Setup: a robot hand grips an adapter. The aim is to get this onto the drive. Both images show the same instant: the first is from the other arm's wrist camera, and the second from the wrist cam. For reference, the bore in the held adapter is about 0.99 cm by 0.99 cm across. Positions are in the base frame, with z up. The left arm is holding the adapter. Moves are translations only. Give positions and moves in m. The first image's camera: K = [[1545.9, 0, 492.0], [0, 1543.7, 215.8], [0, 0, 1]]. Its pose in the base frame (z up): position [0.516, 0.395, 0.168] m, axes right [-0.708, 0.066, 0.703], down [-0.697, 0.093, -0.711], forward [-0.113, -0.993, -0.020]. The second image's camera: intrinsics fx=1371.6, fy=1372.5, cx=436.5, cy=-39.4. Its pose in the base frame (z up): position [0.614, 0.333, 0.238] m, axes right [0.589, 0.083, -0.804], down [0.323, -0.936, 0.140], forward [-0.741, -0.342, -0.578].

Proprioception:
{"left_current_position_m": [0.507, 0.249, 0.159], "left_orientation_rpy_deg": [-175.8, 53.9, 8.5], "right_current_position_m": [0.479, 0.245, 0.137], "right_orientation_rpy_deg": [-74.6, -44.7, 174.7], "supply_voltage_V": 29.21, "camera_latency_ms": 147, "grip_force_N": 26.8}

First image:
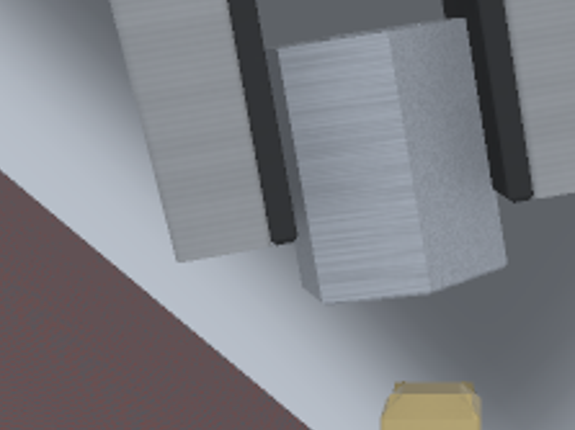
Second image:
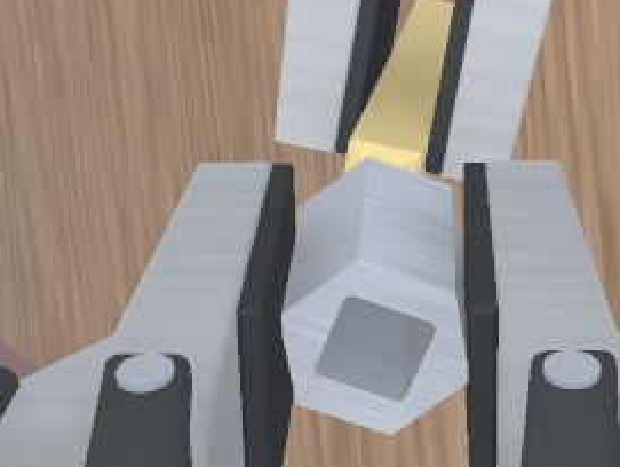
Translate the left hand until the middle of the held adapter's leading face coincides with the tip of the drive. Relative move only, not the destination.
[-0.009, 0.000, -0.006]
